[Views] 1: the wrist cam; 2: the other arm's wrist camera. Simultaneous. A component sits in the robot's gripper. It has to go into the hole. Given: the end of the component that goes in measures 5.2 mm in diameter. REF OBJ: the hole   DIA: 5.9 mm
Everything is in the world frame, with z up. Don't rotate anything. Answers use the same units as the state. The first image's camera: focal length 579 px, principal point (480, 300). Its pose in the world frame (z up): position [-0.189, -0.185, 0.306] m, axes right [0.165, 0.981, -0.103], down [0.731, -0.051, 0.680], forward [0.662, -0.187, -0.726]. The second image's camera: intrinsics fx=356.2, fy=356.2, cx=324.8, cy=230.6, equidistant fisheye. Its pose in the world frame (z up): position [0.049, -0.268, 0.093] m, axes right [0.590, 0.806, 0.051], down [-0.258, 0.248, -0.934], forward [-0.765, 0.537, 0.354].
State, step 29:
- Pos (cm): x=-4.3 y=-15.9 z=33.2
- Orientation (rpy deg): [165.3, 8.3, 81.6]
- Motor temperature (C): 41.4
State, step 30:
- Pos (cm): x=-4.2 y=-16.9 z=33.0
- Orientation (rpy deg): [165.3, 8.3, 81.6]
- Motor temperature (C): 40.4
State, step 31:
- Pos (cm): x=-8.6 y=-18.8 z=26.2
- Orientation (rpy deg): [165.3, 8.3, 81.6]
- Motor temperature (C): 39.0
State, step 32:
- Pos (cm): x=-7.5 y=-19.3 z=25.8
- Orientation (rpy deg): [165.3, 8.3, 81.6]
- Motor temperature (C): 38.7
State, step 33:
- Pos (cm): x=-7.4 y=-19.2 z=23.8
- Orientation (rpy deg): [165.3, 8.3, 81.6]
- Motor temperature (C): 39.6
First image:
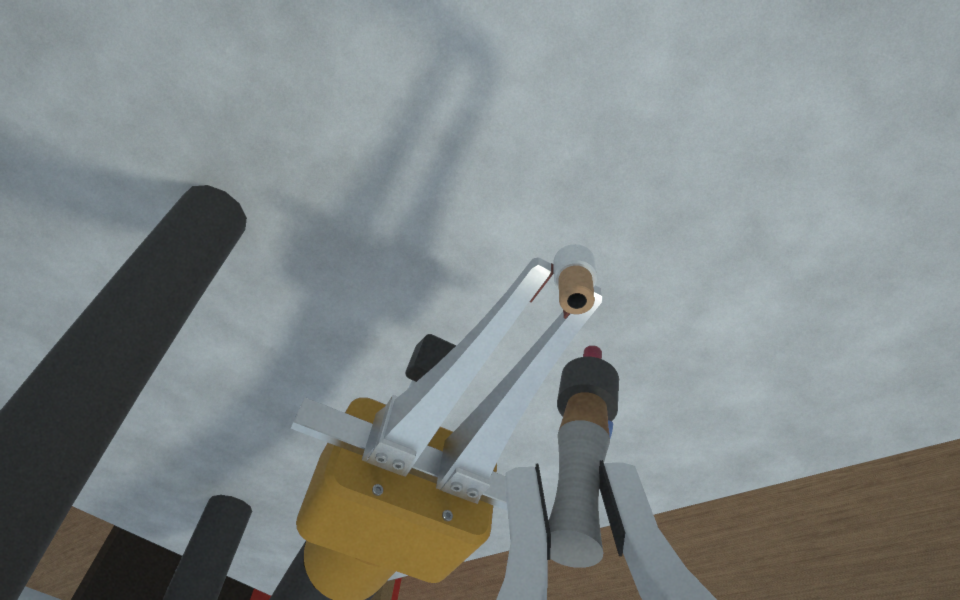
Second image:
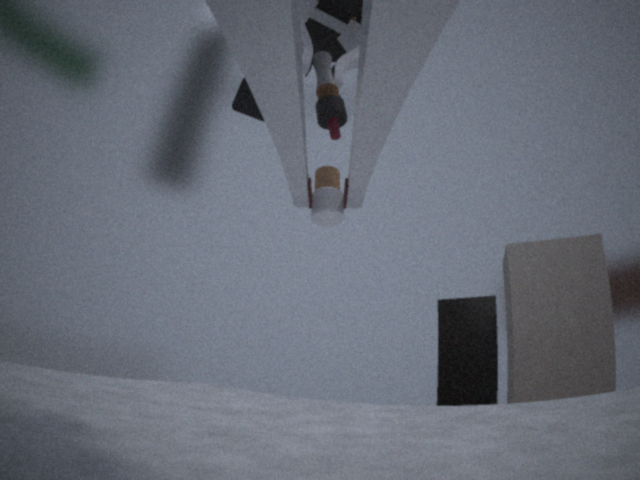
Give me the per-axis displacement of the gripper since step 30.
x=-3.2 y=-2.3 z=-9.2
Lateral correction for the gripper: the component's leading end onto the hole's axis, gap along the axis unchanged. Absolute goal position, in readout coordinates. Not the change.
x=-7.6 y=-19.5 z=23.8
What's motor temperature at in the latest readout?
39.6 C
